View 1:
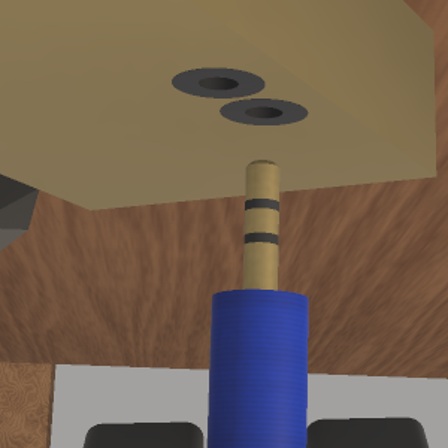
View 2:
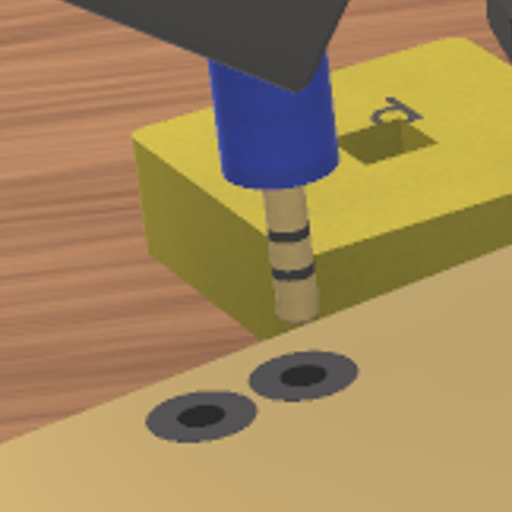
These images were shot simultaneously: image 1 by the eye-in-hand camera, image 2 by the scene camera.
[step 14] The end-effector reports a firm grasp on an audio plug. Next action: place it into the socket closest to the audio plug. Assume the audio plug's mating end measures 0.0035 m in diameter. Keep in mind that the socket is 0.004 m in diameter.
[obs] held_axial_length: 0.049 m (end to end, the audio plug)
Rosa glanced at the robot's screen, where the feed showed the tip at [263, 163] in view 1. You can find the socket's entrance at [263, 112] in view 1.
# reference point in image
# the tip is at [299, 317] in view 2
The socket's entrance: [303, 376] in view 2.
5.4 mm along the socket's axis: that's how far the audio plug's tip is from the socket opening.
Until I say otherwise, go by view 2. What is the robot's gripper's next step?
It's lined up and straight, so slide it straight in.
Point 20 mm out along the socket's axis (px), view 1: [259, 303]
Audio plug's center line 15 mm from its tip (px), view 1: [259, 307]
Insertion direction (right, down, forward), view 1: [0.03, -0.95, 0.32]
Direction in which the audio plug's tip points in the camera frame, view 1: [0.03, -0.95, 0.32]
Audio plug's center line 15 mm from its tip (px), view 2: [279, 154]
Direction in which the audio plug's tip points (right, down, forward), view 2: [0.08, 0.89, 0.46]
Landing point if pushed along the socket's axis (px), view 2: [306, 375]
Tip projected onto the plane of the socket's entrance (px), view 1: [264, 113]
